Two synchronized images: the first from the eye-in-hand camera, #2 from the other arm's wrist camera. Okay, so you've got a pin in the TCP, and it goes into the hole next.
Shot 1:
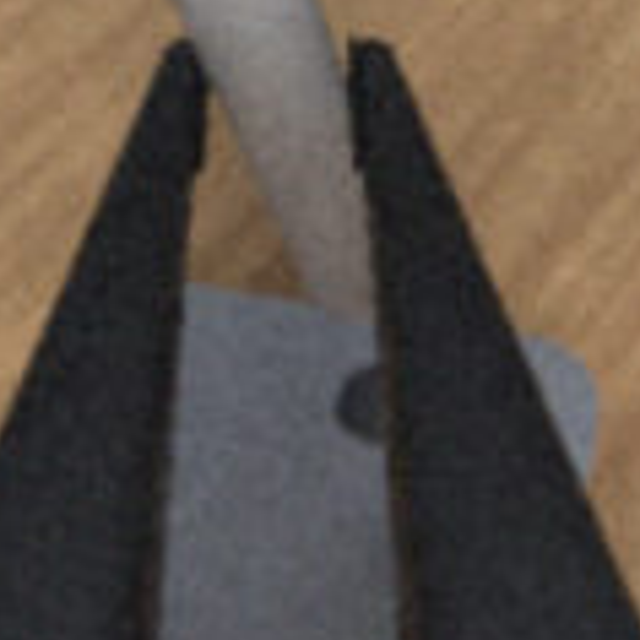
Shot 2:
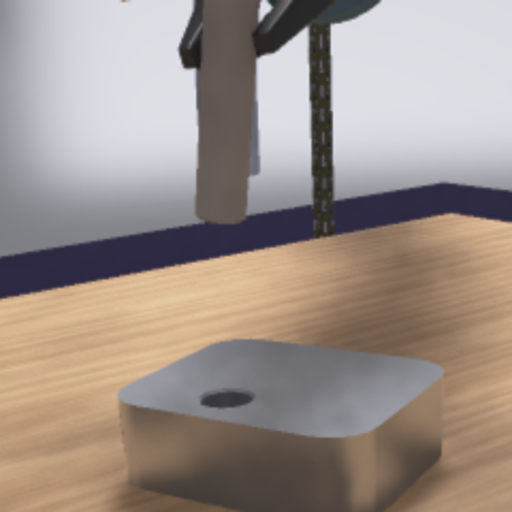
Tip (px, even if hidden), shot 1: [362, 278]
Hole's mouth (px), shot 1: [383, 400]
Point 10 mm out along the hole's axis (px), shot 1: [377, 367]
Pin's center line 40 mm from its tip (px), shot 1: [268, 54]
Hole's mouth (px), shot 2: [226, 397]
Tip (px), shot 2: [220, 218]
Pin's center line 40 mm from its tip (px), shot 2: [230, 28]
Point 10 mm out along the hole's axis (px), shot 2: [223, 358]
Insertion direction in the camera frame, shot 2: [0.05, 0.90, 0.44]
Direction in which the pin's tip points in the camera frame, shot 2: [-0.08, 0.88, 0.47]
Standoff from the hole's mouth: 42.0 mm
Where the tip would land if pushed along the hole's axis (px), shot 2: [232, 390]
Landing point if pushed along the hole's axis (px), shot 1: [387, 436]
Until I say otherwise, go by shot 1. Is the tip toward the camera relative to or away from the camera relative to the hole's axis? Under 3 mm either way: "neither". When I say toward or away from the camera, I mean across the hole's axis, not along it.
Toward
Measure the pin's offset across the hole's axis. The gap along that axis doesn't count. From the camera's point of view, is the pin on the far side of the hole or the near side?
The near side
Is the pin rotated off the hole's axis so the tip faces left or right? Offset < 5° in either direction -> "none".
Right
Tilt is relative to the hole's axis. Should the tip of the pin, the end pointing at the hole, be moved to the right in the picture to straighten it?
No
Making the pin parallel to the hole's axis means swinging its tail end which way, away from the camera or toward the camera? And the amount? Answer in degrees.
Toward, 0.8°
